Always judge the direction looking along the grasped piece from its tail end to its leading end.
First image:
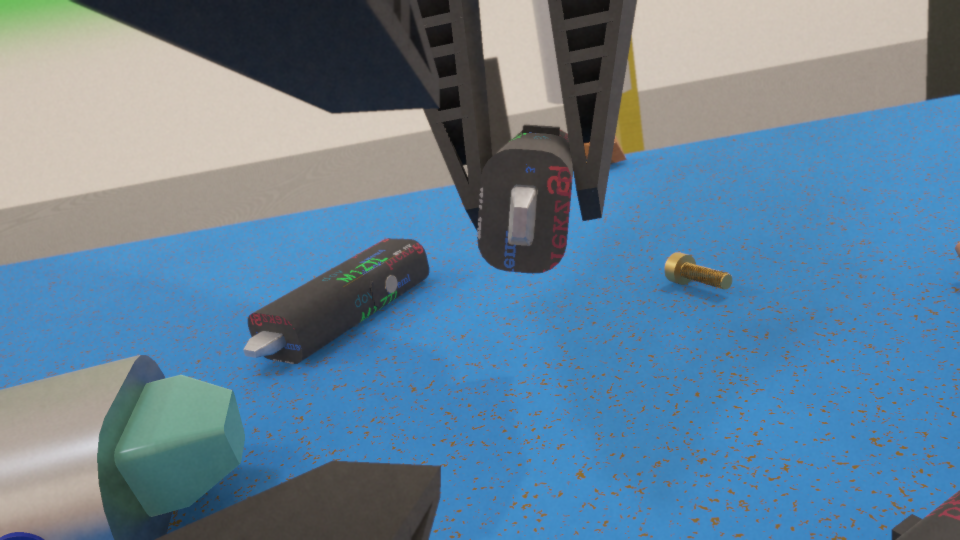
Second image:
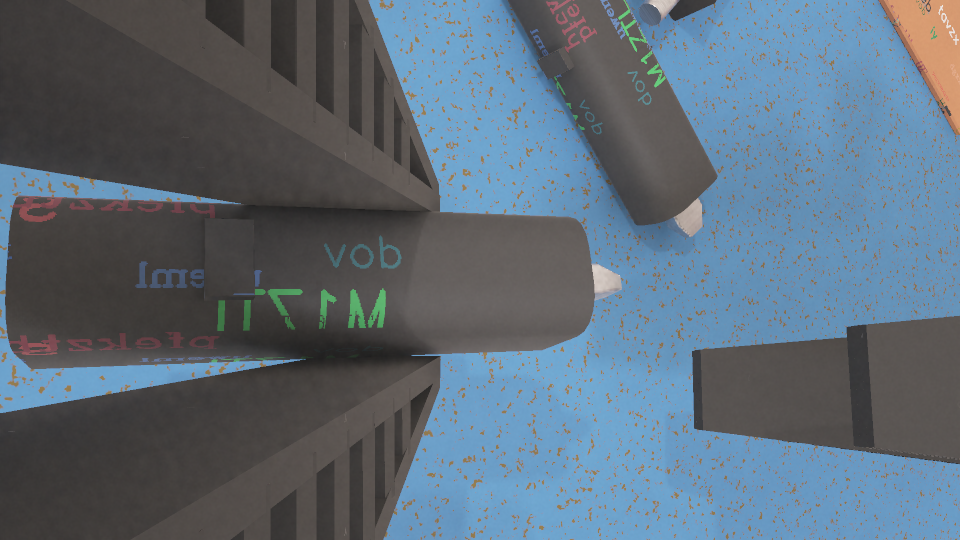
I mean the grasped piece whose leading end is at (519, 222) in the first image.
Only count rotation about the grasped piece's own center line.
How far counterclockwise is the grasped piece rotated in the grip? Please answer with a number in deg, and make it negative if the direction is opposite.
14
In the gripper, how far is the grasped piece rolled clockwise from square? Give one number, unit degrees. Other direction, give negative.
-14
